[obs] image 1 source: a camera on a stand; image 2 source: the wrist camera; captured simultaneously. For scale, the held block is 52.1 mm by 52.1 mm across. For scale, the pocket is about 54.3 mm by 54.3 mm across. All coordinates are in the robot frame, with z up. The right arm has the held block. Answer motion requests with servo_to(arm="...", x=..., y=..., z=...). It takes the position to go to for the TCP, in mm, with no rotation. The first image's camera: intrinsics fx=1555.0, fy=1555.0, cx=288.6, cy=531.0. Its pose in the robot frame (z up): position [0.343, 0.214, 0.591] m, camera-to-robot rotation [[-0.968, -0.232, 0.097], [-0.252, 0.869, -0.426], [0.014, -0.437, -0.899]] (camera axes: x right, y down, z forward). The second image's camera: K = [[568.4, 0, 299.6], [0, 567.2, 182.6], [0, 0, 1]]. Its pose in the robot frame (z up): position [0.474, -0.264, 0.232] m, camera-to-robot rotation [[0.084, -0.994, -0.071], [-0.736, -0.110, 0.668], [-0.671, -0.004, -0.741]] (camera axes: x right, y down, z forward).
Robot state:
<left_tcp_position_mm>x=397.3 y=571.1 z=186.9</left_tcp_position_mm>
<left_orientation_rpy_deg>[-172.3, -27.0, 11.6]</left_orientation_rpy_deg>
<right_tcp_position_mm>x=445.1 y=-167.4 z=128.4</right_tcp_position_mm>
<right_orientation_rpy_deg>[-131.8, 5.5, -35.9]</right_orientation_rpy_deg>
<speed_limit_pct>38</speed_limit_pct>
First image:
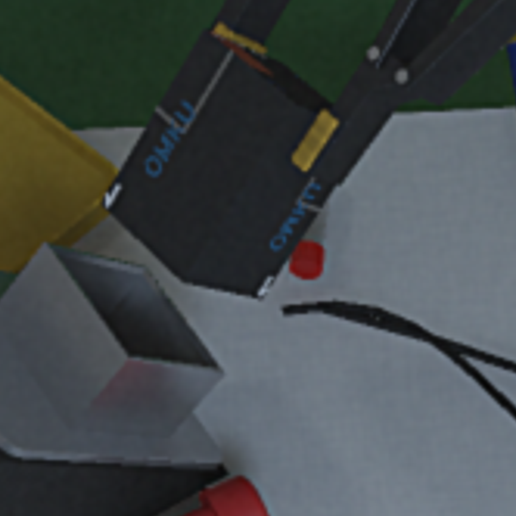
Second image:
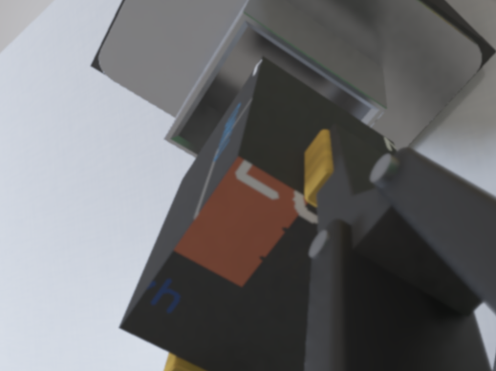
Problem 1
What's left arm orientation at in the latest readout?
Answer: [-172.3, -27.0, 11.6]
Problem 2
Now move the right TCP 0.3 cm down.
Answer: servo_to(arm="right", x=445.1, y=-167.4, z=125.4)
